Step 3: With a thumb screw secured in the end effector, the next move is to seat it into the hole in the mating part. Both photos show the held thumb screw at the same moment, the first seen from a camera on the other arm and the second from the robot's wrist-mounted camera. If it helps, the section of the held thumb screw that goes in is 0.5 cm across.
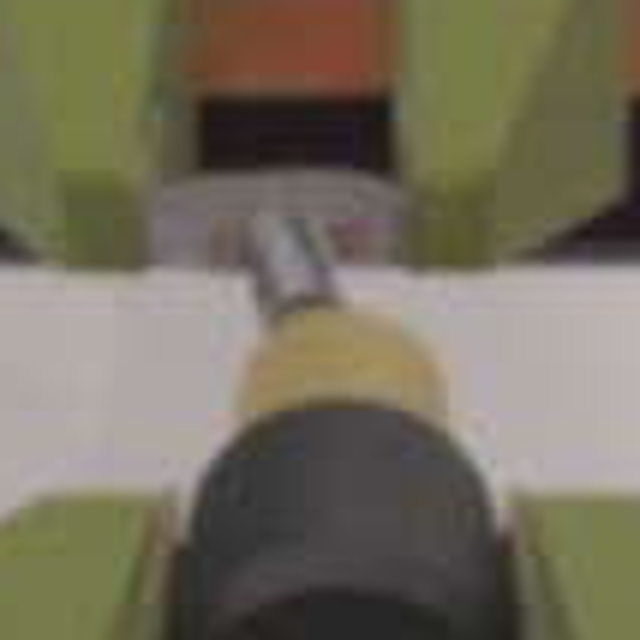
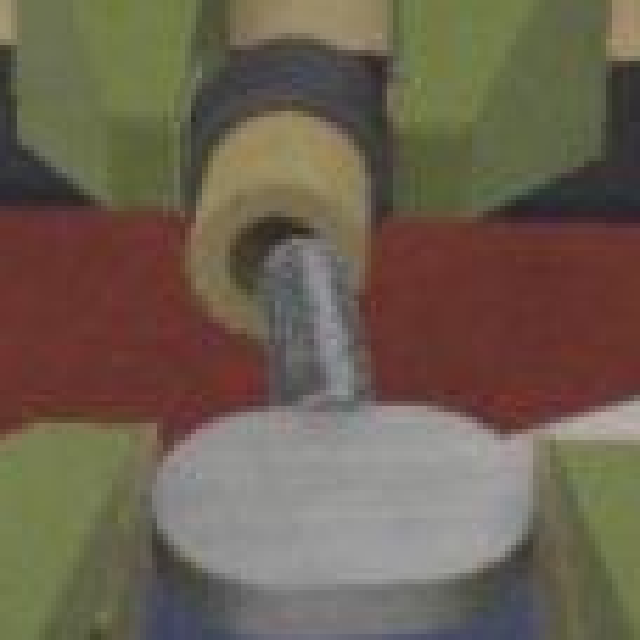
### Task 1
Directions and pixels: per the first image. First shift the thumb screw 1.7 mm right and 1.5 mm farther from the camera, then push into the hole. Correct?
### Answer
Not yet. Swing the thumb screw's back end 7° right and 6° closer to the camera, pivoting on its tip. Then make that move, and slide it straight in.
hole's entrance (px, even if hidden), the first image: (341, 403)
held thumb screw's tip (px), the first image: (309, 331)
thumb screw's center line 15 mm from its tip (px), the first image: (282, 244)
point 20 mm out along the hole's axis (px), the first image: (341, 242)
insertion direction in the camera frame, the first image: [0.00, 0.23, -0.97]
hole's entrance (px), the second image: (277, 262)
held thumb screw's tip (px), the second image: (304, 275)
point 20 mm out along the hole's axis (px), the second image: (255, 447)
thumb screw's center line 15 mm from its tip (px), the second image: (331, 444)
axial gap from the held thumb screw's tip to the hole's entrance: 4.8 mm
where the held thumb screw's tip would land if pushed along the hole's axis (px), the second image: (307, 238)
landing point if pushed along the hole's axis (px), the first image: (307, 375)
